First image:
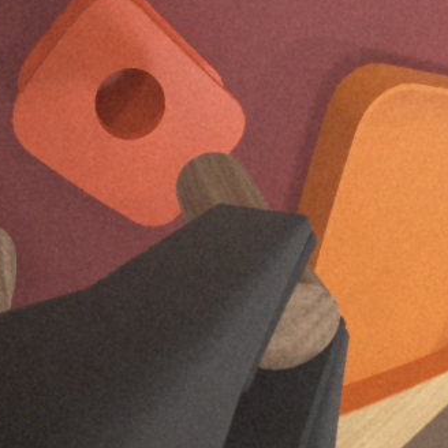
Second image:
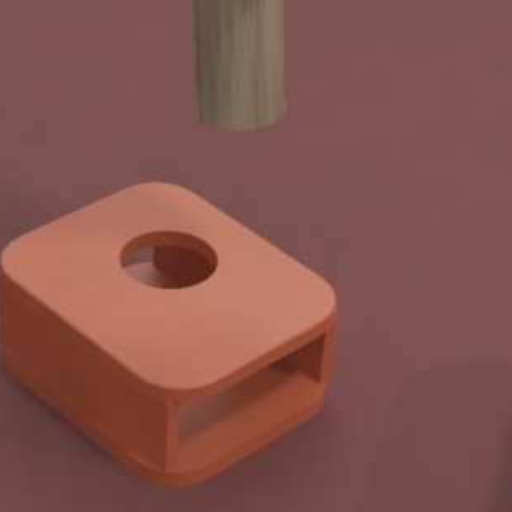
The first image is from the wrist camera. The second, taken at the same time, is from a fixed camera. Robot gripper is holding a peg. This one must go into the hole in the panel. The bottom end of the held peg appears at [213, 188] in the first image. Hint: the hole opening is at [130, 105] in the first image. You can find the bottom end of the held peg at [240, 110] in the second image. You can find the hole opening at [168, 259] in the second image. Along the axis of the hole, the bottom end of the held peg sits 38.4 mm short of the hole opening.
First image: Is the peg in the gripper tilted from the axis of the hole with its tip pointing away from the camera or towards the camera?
away
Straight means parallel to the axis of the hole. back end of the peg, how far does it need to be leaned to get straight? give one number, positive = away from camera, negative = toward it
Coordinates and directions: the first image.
+7°
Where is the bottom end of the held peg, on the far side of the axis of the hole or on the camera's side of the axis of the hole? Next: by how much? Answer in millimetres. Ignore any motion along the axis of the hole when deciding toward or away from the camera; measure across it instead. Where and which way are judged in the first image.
far side, 6 mm
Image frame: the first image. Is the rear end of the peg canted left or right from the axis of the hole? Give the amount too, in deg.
left, 3°
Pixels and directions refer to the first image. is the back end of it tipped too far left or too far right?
left
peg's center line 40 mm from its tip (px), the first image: [278, 310]
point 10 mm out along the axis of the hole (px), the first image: [135, 122]
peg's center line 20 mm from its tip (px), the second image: [237, 11]
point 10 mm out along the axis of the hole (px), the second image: [170, 219]
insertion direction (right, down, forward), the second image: [-0.05, 0.76, 0.65]
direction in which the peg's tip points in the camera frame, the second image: [0.03, 0.82, 0.56]
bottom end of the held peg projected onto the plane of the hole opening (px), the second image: [228, 271]
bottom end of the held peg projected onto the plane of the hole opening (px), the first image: [173, 109]
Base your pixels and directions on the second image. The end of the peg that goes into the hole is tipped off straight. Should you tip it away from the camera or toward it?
away
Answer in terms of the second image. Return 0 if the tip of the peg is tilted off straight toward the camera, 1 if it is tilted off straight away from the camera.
0
